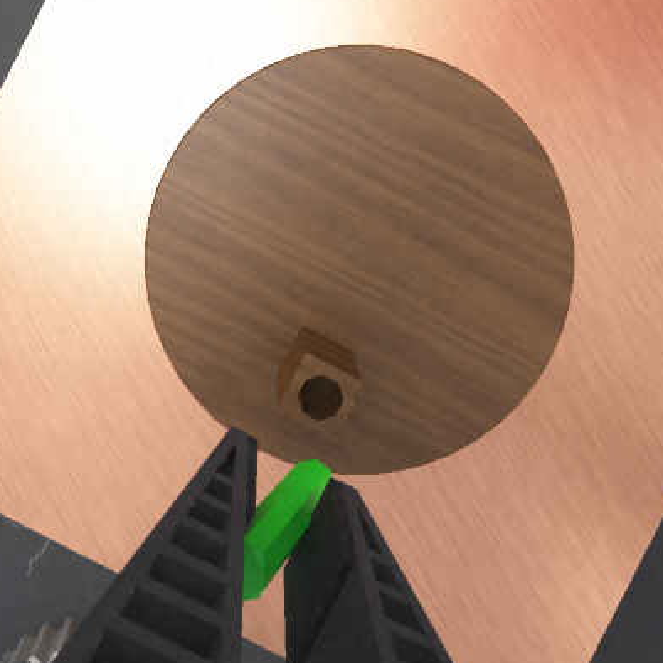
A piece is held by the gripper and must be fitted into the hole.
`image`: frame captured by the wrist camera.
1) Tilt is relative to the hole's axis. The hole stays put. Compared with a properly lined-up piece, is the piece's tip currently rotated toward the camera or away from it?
The tip is rotated 8° away from the camera.
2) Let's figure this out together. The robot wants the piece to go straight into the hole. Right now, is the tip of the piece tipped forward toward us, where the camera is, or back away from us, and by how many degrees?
Back away from us, 8 degrees.
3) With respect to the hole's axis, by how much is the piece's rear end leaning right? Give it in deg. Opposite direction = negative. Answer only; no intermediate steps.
-20
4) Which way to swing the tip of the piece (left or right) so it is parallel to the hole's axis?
left
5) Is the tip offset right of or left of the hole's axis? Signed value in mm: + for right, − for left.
-3.6
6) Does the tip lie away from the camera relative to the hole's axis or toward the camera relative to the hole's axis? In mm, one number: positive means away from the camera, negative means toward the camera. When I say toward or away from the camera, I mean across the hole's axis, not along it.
5.9
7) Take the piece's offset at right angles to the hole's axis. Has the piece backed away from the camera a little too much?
Yes
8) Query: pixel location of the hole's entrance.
[320, 397]
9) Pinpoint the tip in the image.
[313, 482]
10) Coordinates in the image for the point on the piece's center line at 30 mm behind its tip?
[251, 557]
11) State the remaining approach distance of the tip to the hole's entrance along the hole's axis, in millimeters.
23.8 mm
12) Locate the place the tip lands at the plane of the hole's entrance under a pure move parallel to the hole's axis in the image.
[307, 427]
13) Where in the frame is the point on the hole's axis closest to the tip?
[328, 447]
